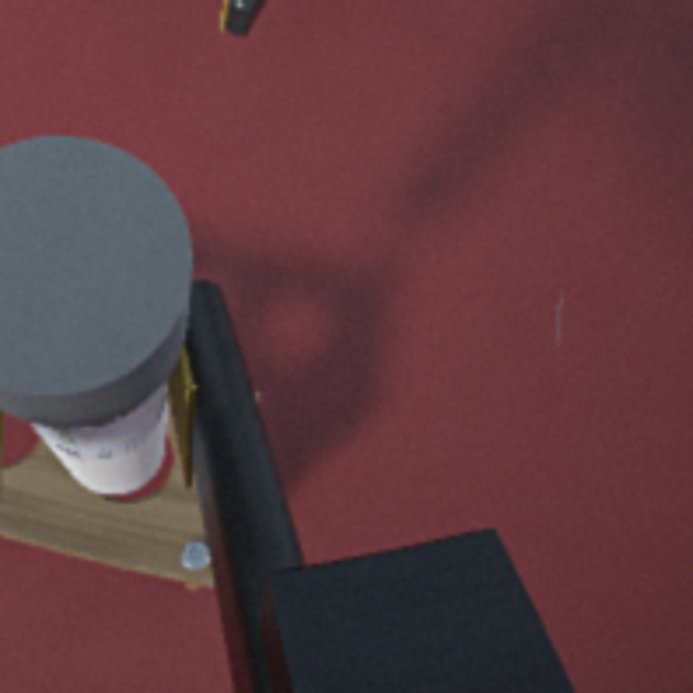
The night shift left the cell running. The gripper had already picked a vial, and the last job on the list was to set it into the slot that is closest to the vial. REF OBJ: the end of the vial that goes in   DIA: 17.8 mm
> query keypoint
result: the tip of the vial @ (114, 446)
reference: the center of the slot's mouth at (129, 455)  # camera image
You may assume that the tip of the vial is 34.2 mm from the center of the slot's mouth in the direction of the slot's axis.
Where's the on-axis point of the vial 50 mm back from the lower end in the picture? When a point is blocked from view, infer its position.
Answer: (96, 392)
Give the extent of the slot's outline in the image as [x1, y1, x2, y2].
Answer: [83, 413, 174, 498]
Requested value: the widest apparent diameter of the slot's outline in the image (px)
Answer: 92 px
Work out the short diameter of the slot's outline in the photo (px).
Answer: 85 px
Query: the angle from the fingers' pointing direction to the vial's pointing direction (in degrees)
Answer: 53°
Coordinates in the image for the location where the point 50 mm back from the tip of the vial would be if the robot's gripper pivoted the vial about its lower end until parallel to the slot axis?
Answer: (104, 347)
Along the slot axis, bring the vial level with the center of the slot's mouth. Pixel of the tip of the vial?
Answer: (118, 487)
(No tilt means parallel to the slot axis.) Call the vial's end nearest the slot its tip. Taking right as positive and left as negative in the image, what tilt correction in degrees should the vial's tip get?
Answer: -2°
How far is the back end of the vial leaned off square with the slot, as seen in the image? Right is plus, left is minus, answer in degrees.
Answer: -2°
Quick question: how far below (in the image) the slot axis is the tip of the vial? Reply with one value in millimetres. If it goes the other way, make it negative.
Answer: 7.2
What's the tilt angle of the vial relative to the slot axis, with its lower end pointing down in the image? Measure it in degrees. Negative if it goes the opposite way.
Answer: -7
